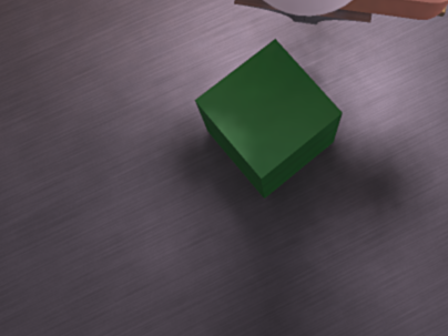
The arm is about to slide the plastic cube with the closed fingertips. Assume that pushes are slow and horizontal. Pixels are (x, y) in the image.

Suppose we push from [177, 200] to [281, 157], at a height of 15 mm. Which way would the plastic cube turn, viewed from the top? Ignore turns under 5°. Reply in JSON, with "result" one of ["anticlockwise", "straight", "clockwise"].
{"result": "anticlockwise"}
